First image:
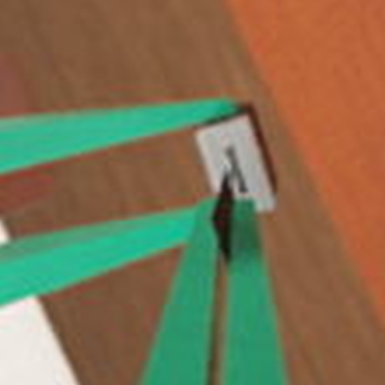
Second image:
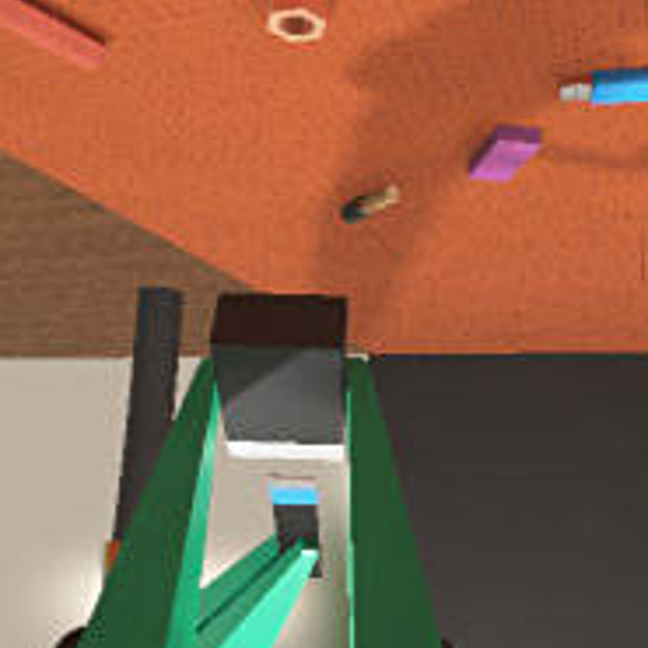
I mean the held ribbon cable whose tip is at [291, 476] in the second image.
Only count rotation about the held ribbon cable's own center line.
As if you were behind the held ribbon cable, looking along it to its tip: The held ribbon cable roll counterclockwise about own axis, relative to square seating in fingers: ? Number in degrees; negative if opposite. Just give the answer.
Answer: 16
